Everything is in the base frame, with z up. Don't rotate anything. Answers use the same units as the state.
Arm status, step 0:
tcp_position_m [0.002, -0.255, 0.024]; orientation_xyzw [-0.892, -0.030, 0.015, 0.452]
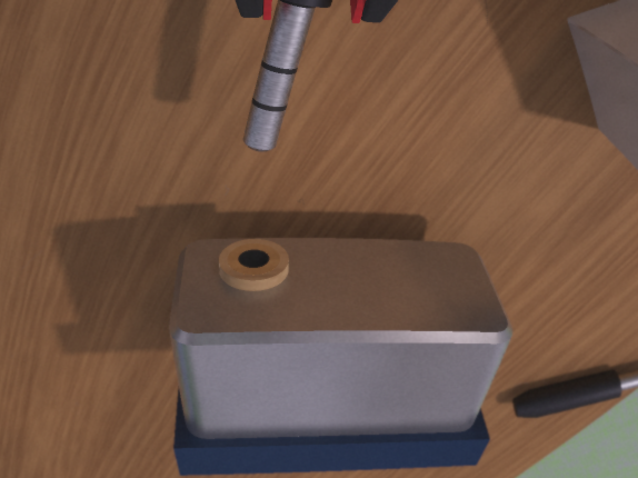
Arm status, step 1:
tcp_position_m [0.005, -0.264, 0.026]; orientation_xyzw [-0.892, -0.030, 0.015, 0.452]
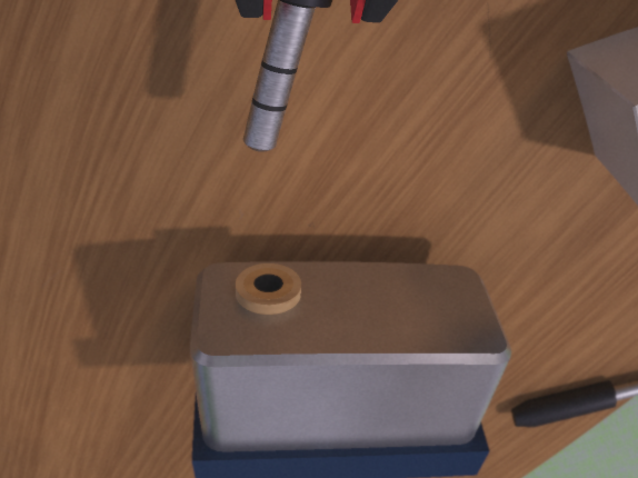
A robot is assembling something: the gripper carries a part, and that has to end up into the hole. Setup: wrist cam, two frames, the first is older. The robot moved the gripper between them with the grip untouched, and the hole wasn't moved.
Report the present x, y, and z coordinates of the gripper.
[0.005, -0.264, 0.026]
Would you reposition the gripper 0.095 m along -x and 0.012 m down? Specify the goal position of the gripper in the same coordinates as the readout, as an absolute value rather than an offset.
[-0.090, -0.264, 0.014]
